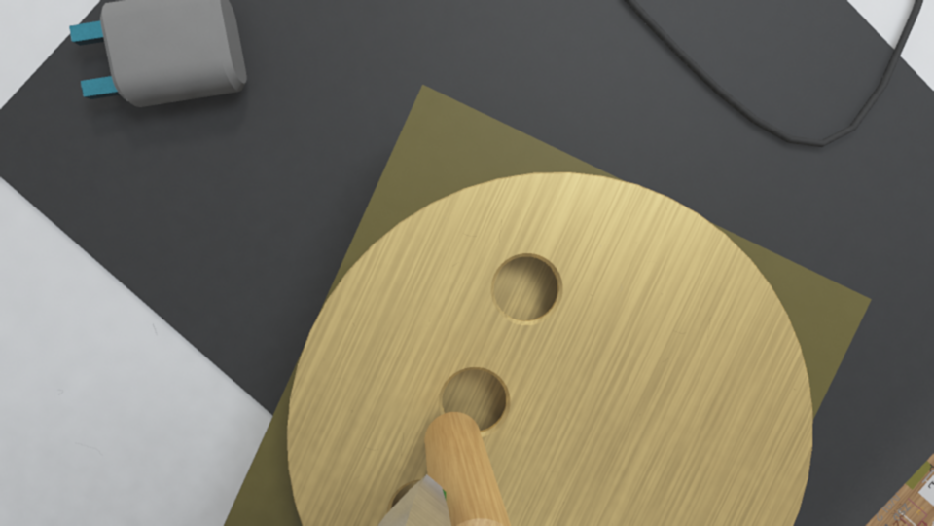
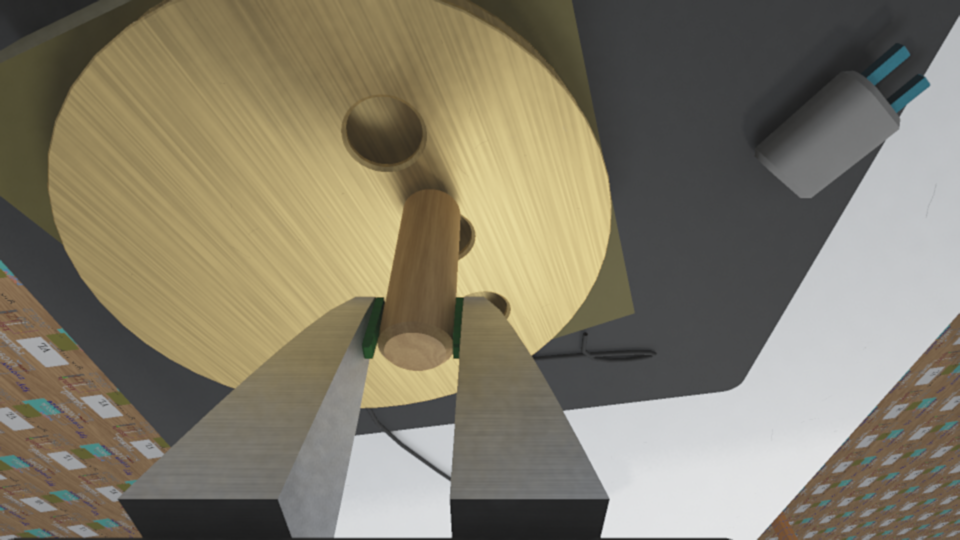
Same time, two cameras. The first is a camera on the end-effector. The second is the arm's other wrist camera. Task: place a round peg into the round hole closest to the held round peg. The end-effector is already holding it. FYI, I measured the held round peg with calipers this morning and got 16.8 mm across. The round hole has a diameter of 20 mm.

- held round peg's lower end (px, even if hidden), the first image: [452, 435]
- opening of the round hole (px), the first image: [474, 402]
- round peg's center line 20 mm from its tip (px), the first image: [459, 472]
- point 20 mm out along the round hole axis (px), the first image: [478, 428]
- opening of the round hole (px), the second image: [440, 238]
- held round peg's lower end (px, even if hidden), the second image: [432, 210]
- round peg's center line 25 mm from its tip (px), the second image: [425, 267]
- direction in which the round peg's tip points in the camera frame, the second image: [0.00, -0.68, 0.73]
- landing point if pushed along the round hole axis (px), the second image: [432, 208]
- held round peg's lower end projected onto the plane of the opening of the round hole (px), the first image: [452, 434]
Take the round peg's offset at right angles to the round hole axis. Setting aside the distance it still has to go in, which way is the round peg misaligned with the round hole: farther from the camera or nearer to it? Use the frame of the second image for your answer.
Nearer
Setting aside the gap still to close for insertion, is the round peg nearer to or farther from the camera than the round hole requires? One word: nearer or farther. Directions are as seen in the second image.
nearer
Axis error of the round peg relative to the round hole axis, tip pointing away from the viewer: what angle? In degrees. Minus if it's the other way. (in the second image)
0
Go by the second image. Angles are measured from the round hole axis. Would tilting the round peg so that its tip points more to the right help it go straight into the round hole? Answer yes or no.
no
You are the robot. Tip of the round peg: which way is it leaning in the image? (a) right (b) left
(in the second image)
a
